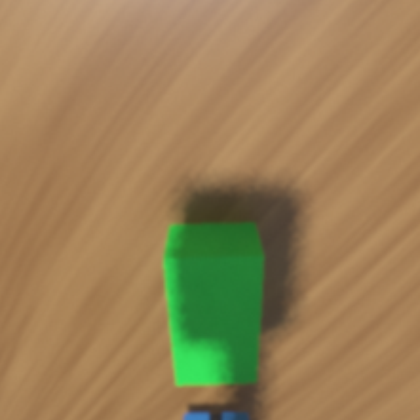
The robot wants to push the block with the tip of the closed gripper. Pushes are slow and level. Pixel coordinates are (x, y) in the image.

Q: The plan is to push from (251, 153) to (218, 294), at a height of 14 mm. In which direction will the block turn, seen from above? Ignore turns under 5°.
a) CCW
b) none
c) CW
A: b
